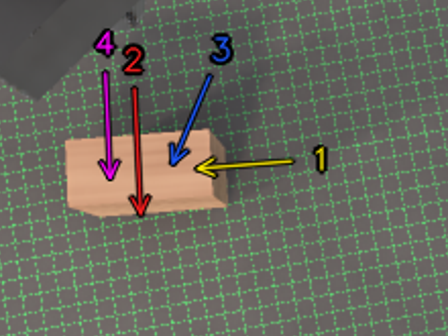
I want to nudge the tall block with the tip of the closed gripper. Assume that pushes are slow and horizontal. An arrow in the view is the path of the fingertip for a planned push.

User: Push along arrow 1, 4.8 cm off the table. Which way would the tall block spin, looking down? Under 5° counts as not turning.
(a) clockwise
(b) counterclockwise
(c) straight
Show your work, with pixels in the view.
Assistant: The push goes from (291, 161) to (198, 168).
In the view, it goes mostly left.
The center of mass is at (151, 175). Projected to the push's height, it's at (145, 171).
The push's line passes through the center of mass.
Pushing left, through the center of mass, slides it with almost no turn.
Answer: c
